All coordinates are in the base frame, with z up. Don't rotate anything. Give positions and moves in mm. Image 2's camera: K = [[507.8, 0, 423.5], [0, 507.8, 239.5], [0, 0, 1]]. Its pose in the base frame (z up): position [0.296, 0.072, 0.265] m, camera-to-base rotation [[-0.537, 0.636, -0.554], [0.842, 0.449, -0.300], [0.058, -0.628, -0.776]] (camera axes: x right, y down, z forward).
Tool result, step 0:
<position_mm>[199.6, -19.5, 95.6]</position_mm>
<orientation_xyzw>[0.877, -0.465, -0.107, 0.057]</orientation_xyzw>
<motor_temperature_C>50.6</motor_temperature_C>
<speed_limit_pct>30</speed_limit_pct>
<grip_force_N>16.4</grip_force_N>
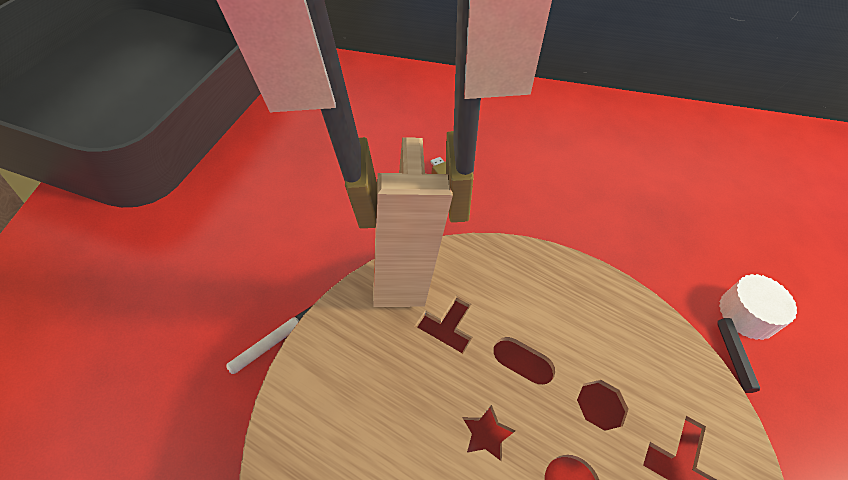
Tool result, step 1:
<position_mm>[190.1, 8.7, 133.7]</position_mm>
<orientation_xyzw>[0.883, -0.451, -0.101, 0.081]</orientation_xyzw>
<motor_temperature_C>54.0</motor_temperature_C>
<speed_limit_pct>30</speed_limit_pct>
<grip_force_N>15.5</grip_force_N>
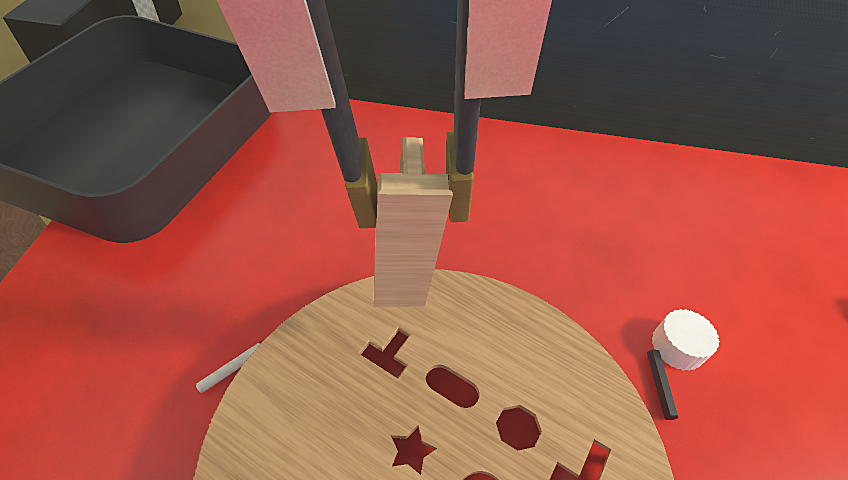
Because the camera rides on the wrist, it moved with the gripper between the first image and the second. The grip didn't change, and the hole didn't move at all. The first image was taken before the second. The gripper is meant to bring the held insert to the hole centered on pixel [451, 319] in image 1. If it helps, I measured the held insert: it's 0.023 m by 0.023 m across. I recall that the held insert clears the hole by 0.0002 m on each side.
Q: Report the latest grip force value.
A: 15.5 N
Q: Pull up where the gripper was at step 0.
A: [199.6, -19.5, 95.6]
